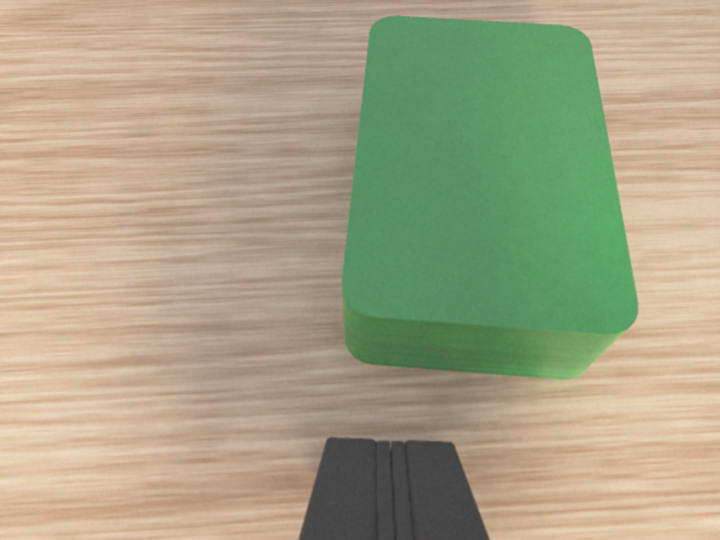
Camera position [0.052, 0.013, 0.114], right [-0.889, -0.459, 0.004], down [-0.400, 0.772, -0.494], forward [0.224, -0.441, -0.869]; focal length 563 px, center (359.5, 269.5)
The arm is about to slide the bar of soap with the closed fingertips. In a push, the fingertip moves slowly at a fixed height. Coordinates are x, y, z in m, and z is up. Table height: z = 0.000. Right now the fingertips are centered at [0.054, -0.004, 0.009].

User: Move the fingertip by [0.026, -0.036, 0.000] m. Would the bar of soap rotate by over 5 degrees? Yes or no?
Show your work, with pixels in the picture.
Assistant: The push goes from [388, 485] to [355, 269].
In the picture, it goes mostly up.
The center of mass is at [473, 182]. Projected to the push's height, it's at [470, 192].
The push's line passes left of the center of mass.
Pushing up, left of the center of mass, turns it clockwise.
Answer: Yes

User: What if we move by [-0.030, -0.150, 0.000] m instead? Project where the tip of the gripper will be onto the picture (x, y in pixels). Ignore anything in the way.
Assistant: [716, 37]

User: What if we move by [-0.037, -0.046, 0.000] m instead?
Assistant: [654, 357]

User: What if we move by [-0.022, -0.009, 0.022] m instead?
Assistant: [559, 477]
